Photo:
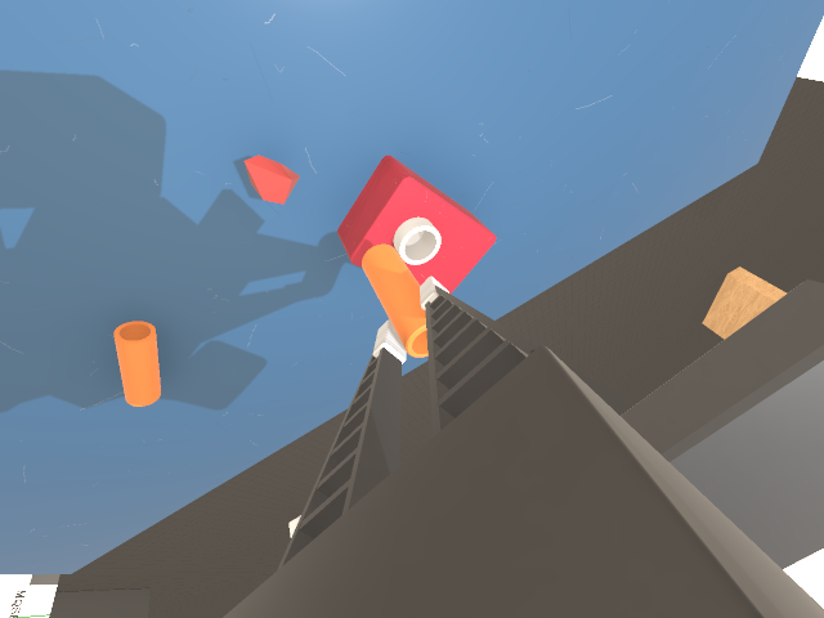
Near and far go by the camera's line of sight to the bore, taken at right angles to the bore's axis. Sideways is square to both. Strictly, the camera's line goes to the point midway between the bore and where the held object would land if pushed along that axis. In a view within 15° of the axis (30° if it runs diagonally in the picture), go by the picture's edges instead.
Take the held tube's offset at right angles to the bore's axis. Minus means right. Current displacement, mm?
23 mm

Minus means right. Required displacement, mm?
-23 mm

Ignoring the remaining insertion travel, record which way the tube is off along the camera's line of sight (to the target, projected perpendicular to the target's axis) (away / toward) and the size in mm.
Toward, 19 mm

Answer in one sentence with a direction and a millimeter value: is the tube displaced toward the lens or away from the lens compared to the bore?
It is displaced 19 mm toward the lens.

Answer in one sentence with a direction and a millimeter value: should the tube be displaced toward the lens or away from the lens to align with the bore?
It should be displaced 19 mm away from the lens.
